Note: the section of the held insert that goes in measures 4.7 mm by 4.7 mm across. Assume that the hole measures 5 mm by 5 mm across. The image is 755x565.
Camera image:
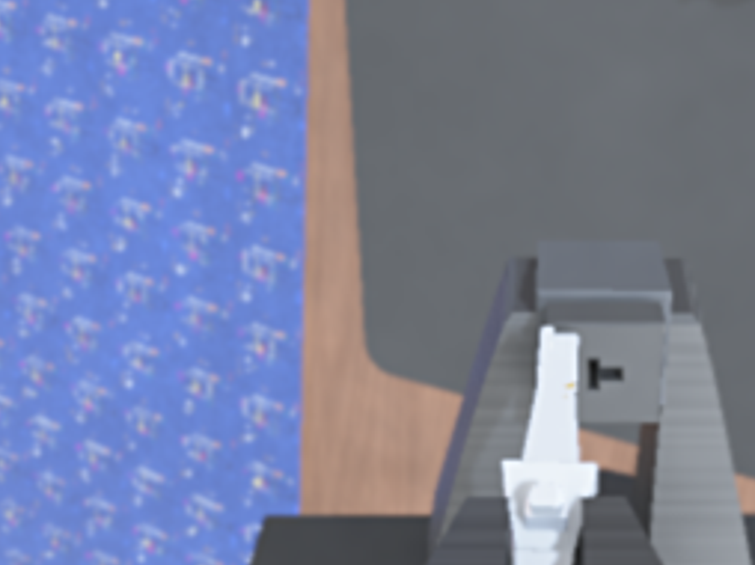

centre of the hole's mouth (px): (604, 374)
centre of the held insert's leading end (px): (560, 338)
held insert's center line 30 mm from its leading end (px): (546, 551)
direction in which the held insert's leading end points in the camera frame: [0.03, -0.66, 0.75]
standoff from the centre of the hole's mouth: 1.5 mm
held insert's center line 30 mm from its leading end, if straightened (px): (562, 489)
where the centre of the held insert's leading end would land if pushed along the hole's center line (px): (559, 332)
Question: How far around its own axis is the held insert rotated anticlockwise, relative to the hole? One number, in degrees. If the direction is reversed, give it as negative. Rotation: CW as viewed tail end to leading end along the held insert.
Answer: 0
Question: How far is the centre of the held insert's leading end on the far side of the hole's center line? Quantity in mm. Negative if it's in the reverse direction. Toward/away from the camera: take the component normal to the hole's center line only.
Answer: -7.1
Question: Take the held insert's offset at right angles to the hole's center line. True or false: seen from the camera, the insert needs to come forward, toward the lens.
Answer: False
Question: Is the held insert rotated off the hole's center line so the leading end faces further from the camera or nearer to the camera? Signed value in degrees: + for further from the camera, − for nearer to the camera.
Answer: -19
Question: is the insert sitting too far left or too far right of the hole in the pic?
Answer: too far left
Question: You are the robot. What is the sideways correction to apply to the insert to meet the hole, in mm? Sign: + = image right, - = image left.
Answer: +5.8 mm
